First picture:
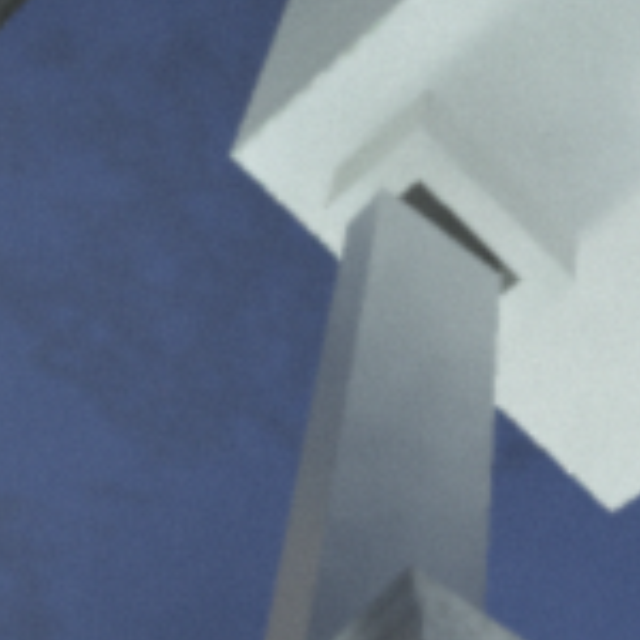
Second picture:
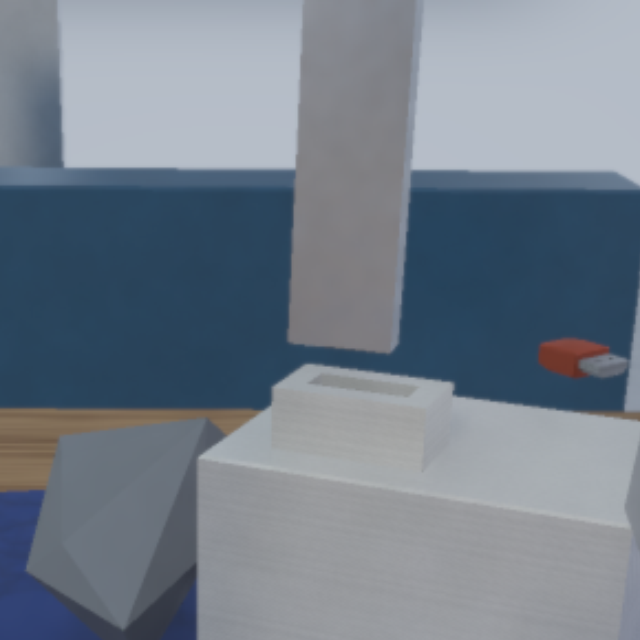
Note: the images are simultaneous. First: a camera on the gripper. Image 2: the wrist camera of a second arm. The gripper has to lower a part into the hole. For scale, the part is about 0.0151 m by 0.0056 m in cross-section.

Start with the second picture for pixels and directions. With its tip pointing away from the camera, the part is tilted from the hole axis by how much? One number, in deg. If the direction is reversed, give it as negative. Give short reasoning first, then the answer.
If it were straight, the part would be seen about 75° from end-on
It's seen about 76° from end-on
Its tail end leans 76 - 75 = 1° further from the camera, so its tip points nearer to the camera
=> -1

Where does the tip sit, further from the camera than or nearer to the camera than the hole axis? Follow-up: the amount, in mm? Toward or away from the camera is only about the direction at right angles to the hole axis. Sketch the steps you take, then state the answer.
The second picture: tip at (343, 344), hole at (363, 384)
The first picture: tip at (424, 249), hole at (450, 246)
Let g be the gap along the axis, d the offset away from the second picture's camera, and s the offset to the right in the second picture
s ≈ -3.2 mm
In the second picture it looks 5.8 mm out along the axis: 0.96 g + 0.29 d = 5.8
In the first picture it looks 0.6 mm out along the axis: 0.49 g - 0.82 d + 0.31 s = 0.6
Solving: g = 5.6 mm, d = 1.4 mm
=> Further, 1.4 mm

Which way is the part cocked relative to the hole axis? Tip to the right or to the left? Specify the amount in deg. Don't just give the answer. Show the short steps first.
Tip at (343, 344)
30 mm back along its center line: (355, 130)
If it were straight, that would be at (351, 130)
The difference has a component of 4.2 px to the right
At about 7.33 px/mm, that's 4.2 / 7.33 = 0.6 mm
Its tail end leans asin(0.6 / 30) = 1° that way, so its tip points to the left
=> Left, 1°

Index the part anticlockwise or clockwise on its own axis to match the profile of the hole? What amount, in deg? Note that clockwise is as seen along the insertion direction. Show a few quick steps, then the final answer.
Across its tip, its midline runs from (293, 338) to (394, 349)
Matched to the hole, that would run from (294, 337) to (392, 351)
So it's rolled about 7° anticlockwise
=> Clockwise, 7°

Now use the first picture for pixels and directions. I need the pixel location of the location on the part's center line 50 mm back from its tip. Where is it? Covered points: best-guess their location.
(385, 569)

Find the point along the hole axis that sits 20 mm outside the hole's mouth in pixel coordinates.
(435, 351)

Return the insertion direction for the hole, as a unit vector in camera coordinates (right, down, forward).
[0.12, -0.57, 0.81]

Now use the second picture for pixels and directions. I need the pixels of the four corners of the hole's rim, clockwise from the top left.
(306, 383), (321, 373), (420, 386), (407, 397)

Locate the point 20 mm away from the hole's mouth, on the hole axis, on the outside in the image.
(369, 247)

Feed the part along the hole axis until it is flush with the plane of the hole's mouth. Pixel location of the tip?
(341, 381)

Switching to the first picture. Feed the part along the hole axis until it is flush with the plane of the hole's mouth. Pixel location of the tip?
(428, 222)

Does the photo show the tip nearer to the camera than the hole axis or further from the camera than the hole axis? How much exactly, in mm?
Nearer, 2.4 mm
